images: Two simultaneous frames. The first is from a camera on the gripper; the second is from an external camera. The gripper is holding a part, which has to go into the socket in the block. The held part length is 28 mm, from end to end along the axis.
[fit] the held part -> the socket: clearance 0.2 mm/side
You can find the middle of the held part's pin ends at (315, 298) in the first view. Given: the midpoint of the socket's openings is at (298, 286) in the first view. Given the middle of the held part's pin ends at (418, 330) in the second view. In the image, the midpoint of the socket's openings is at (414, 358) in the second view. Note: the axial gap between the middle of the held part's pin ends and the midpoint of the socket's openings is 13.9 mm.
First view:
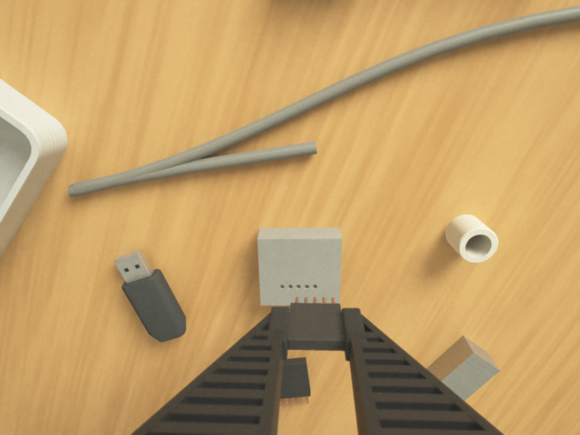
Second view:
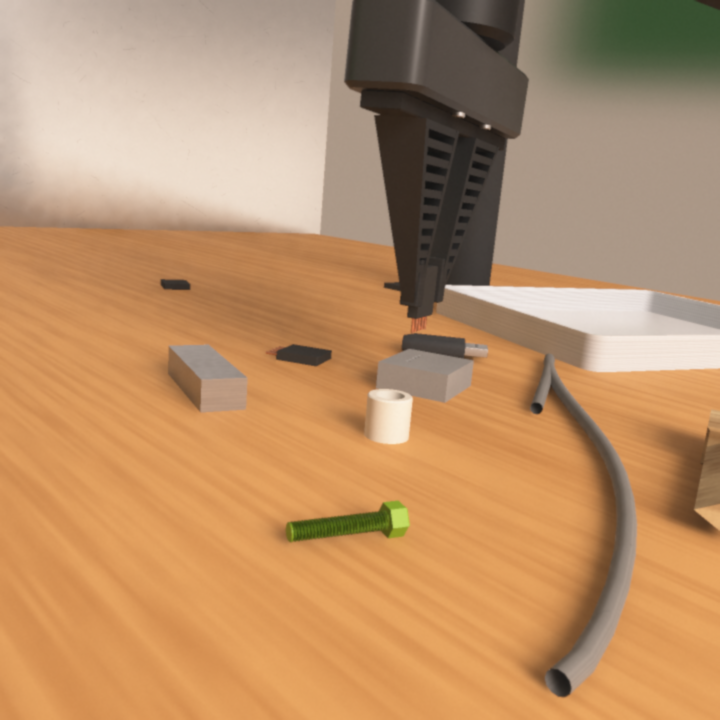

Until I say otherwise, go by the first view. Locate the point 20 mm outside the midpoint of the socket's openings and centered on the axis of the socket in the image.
(298, 314)
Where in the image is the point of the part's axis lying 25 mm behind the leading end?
(316, 340)
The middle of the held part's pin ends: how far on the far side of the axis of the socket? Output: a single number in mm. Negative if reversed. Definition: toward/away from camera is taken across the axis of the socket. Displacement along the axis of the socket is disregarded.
-3
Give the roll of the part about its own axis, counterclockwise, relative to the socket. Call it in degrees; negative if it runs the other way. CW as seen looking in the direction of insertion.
-0.2
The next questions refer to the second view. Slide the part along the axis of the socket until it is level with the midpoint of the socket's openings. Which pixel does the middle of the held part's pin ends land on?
(415, 362)
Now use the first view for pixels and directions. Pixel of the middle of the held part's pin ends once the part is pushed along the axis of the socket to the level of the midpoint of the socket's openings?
(313, 280)
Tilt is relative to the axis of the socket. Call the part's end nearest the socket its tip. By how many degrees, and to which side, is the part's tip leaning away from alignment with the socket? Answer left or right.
1.7 degrees, right
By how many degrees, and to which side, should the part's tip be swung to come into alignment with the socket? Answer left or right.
1.7 degrees, left
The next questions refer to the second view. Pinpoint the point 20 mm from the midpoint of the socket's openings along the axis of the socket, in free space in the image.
(418, 313)
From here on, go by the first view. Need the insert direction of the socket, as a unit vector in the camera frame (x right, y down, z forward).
[0.02, -0.36, 0.93]
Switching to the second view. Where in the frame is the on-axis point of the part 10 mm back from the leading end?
(420, 307)
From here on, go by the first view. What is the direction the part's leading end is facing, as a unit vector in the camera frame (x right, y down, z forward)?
[0.05, -0.36, 0.93]
